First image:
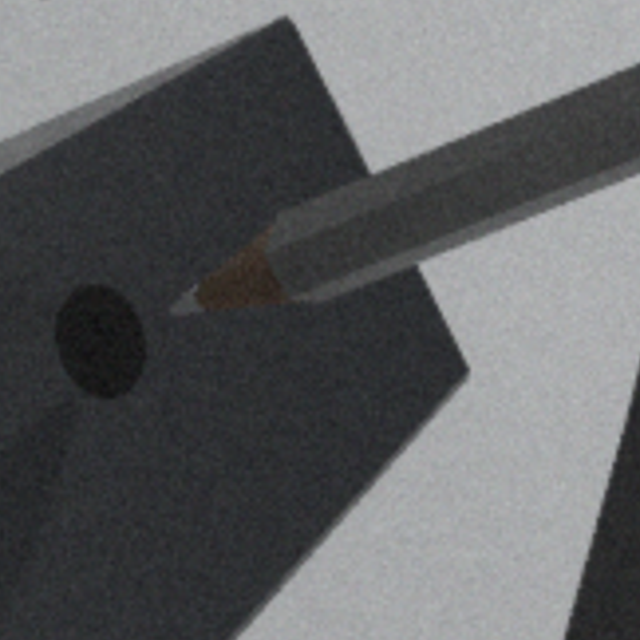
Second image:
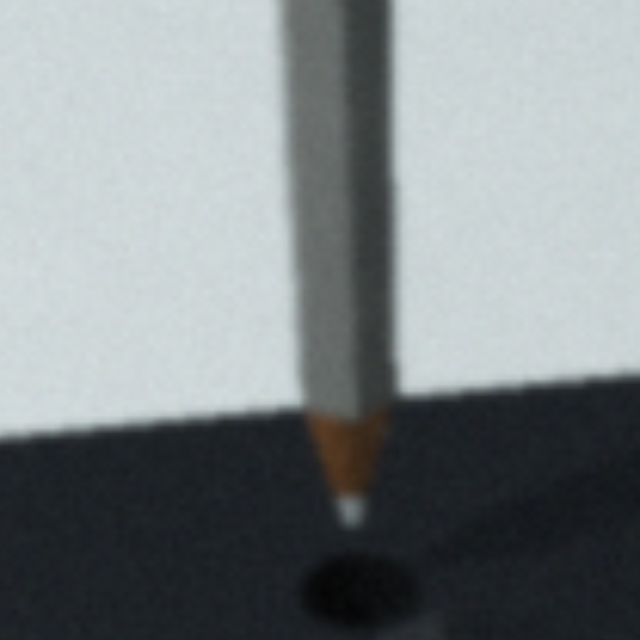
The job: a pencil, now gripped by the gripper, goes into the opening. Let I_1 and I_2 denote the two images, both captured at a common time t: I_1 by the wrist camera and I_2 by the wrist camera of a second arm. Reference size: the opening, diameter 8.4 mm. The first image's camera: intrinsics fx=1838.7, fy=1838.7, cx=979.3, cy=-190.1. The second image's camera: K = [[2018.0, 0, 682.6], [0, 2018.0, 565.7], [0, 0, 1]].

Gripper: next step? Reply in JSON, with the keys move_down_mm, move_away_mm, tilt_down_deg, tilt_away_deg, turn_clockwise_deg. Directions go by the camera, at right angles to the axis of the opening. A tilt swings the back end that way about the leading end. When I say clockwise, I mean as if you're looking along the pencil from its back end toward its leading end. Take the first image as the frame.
{"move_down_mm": 0.2, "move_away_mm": -0.4, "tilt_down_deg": 0, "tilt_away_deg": 0, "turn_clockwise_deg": 0}

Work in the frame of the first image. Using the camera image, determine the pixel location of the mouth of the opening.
(102, 340)

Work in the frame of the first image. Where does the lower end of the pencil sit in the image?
(174, 309)

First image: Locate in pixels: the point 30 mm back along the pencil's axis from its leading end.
(526, 165)

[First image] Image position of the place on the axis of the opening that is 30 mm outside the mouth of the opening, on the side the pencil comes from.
(447, 201)

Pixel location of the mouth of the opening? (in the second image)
(360, 590)

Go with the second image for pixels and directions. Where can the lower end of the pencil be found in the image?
(352, 521)

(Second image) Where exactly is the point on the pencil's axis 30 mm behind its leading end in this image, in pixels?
(337, 122)

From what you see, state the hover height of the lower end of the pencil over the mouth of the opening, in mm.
6 mm

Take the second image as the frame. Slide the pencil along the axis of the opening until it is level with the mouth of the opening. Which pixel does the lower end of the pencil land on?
(354, 591)

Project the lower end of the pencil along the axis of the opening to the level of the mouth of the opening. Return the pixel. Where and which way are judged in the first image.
(105, 337)

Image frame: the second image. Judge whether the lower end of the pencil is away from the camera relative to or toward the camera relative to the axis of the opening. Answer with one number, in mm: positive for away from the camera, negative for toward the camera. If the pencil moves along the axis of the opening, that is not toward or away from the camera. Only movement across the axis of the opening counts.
0
